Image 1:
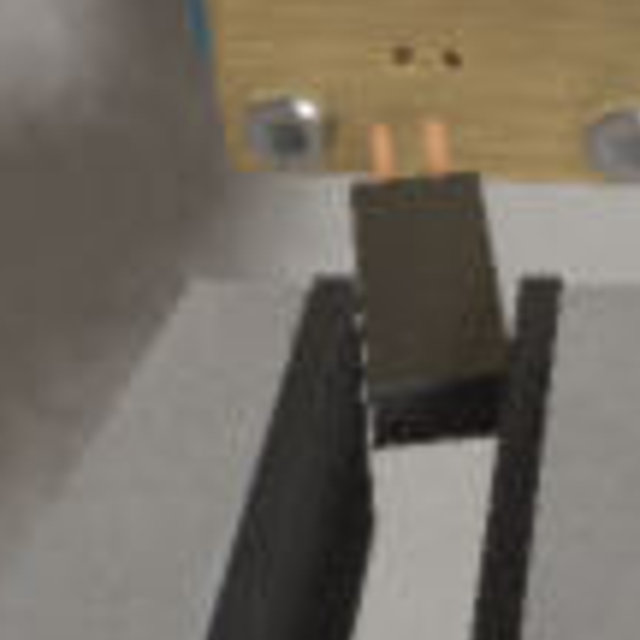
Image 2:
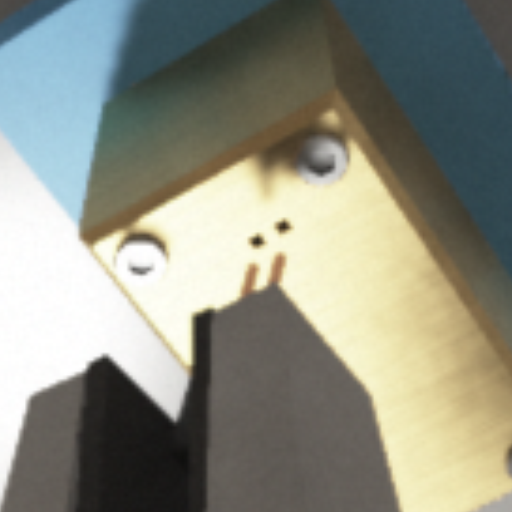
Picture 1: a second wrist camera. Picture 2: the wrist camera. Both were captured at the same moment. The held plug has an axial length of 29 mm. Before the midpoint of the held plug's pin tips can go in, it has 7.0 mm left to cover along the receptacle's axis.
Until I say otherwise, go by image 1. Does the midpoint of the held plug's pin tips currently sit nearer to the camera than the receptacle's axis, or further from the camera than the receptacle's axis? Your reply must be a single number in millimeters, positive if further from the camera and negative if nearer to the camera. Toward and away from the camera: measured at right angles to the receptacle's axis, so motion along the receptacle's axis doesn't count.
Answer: 0.9
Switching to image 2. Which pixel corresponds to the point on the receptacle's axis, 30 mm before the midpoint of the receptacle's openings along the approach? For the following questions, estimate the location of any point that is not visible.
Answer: [279, 392]
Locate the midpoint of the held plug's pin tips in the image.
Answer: [267, 260]
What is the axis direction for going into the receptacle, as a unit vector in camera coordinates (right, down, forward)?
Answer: [0.01, -0.38, 0.92]
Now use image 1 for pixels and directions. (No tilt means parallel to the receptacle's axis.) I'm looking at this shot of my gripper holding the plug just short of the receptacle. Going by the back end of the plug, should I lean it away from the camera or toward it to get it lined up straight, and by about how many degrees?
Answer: Away from the camera, 7°
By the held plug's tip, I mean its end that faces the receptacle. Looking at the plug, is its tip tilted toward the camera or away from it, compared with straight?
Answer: away
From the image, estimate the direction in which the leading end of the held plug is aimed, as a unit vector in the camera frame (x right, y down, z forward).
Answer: [-0.16, -0.60, 0.79]
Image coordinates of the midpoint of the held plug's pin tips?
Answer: [406, 131]
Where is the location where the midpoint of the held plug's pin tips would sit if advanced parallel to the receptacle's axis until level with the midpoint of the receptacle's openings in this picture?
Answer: [426, 71]
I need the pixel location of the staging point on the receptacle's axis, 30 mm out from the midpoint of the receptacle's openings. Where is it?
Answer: [330, 351]
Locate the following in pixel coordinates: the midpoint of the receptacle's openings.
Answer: [424, 60]
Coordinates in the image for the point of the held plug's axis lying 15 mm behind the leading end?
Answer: [424, 265]
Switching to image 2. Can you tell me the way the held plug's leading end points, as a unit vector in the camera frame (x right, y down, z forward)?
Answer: [0.21, -0.53, 0.82]
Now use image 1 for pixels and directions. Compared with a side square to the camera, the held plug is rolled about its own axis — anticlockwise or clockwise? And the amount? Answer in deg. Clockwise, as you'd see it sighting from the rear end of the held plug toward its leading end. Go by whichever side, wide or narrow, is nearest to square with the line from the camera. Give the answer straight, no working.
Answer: 2° clockwise
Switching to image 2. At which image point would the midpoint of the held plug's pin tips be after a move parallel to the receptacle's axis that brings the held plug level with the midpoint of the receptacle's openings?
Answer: [265, 228]
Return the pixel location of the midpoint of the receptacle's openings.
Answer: [270, 234]
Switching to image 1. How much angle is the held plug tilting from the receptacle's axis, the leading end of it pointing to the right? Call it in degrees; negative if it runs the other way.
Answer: -13
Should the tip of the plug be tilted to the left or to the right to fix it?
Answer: The tip should be tilted to the right.
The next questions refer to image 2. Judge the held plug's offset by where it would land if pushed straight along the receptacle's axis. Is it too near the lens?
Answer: Yes
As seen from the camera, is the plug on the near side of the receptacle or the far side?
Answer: near
